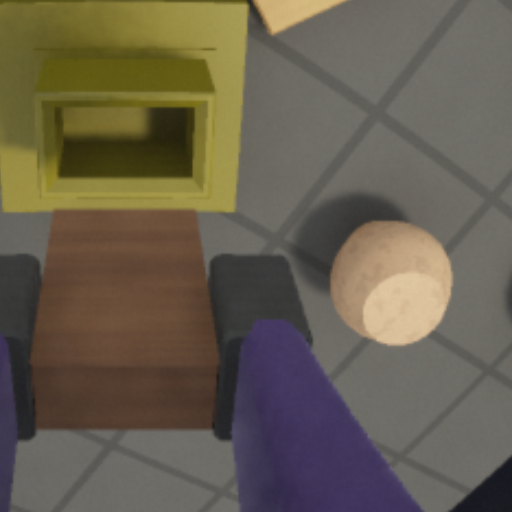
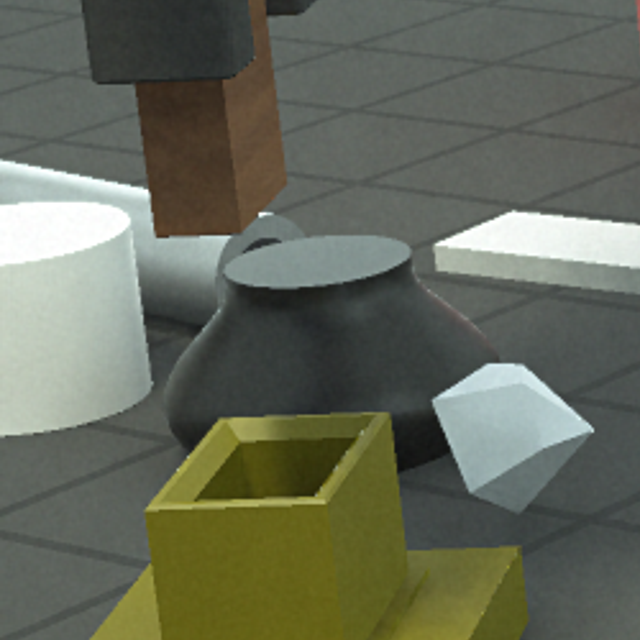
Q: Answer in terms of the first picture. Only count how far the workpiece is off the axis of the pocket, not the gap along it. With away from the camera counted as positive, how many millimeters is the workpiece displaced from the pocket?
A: 1.9 mm
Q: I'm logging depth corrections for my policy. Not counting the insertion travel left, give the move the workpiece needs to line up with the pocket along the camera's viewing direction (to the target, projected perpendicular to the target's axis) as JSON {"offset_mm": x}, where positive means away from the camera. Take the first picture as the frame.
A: {"offset_mm": -1.9}
